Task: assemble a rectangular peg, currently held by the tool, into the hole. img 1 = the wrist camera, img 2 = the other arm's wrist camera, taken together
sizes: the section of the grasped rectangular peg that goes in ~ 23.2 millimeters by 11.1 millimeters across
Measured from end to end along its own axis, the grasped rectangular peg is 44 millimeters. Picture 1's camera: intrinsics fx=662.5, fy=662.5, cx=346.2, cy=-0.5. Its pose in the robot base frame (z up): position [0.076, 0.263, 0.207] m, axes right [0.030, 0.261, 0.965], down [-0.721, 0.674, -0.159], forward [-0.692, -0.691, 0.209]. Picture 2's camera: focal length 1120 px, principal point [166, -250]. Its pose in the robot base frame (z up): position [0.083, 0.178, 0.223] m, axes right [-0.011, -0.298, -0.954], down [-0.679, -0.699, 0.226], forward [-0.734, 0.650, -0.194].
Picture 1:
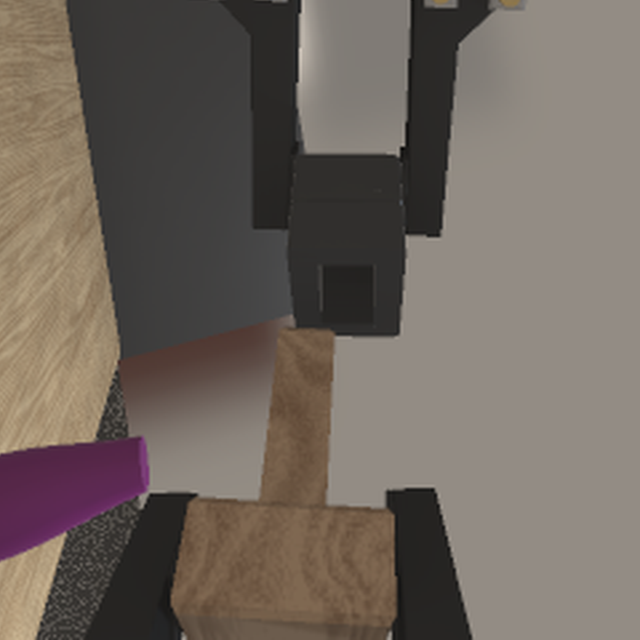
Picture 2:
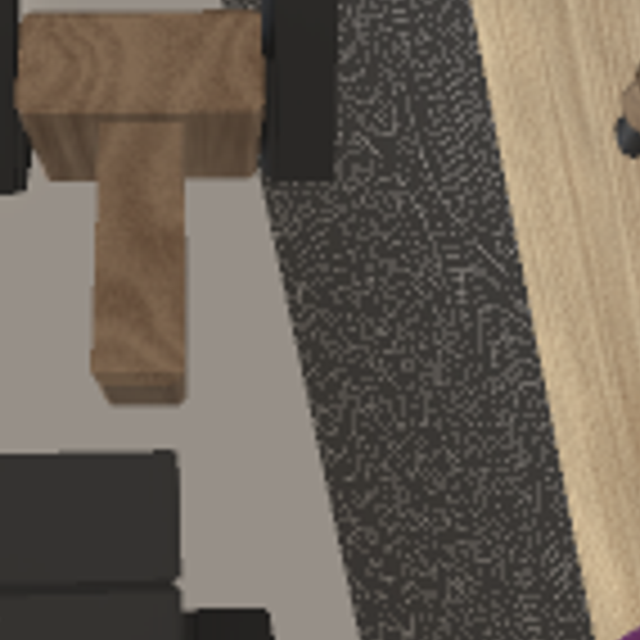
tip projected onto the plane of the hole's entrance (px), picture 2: [142, 471]
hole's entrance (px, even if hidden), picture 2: [70, 467]
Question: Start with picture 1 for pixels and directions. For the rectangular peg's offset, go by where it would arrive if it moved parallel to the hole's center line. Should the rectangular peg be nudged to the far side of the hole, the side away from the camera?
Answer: No
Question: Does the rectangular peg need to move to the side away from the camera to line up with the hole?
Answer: No
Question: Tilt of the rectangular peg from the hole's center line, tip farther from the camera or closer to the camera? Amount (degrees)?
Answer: 0.1° farther
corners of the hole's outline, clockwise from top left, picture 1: [317, 264], [375, 265], [373, 323], [321, 323]
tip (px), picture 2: [142, 396]
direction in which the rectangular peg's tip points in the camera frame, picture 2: [0.00, 0.80, -0.59]
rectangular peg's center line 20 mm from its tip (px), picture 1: [297, 463]
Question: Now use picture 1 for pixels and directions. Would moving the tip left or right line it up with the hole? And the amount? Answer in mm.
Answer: 8.0 mm right
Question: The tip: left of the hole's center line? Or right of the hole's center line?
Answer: left
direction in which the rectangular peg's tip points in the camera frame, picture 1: [0.04, -0.61, 0.79]
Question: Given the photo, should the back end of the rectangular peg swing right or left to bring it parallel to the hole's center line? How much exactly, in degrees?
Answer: 1.3° right
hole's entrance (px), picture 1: [346, 295]
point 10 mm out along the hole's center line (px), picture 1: [346, 344]
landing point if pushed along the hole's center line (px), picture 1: [309, 315]
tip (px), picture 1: [306, 352]
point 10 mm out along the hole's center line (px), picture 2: [72, 368]
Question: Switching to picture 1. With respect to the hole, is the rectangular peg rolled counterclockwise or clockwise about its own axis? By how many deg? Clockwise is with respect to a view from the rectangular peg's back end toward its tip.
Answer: 3.3° clockwise
